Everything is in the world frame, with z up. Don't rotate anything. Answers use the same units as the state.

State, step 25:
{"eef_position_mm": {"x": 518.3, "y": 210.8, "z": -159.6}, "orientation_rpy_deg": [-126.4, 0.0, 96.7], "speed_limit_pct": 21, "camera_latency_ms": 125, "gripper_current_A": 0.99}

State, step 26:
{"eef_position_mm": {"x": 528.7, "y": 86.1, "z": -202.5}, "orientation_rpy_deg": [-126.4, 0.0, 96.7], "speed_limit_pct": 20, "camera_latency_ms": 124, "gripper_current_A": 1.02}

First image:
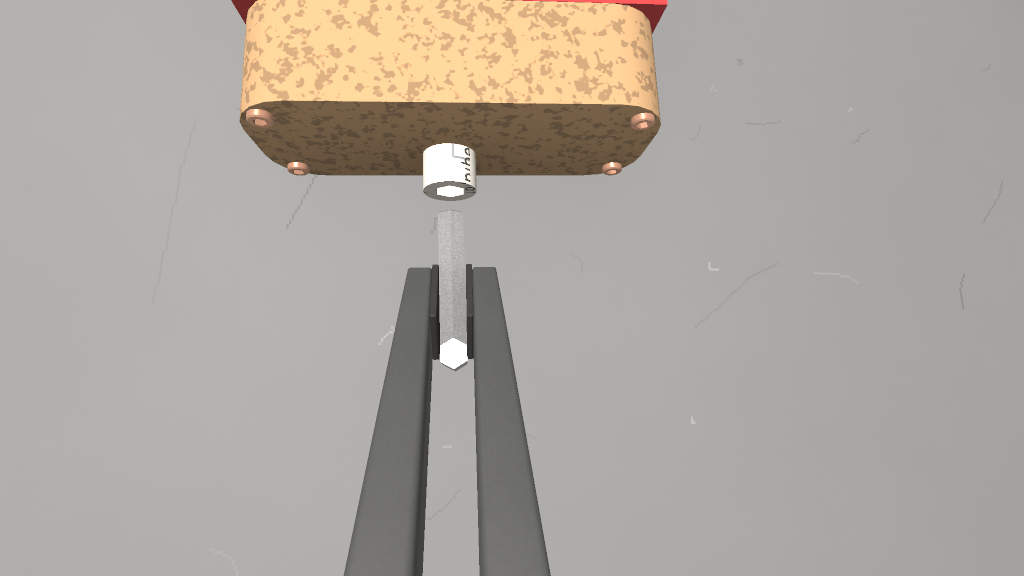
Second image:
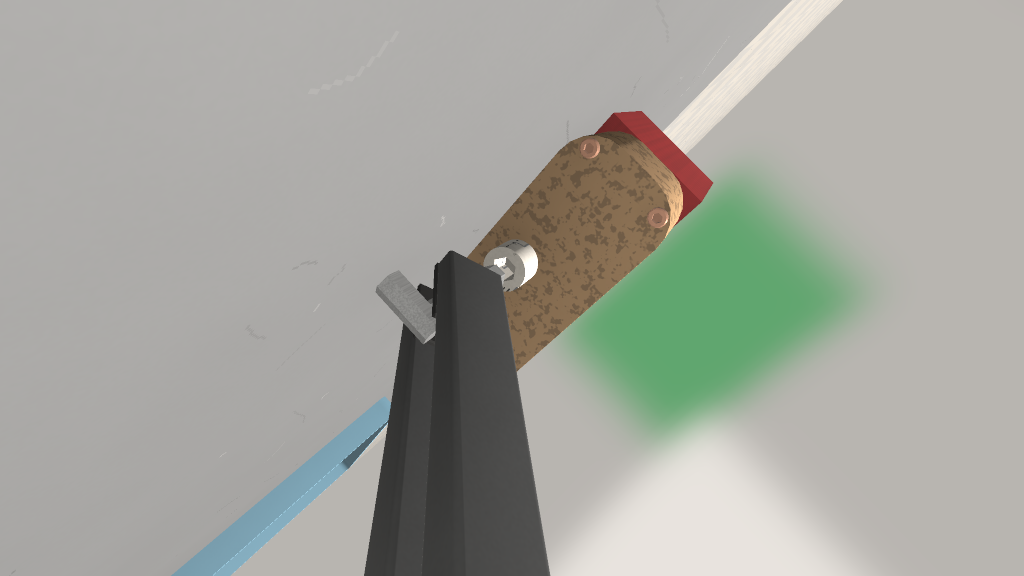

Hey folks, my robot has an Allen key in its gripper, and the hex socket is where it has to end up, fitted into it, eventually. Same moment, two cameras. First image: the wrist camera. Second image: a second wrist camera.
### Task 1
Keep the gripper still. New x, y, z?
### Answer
{"x": 528.7, "y": 86.1, "z": -202.5}
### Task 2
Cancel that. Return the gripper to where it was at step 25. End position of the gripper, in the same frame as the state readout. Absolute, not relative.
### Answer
{"x": 518.3, "y": 210.8, "z": -159.6}
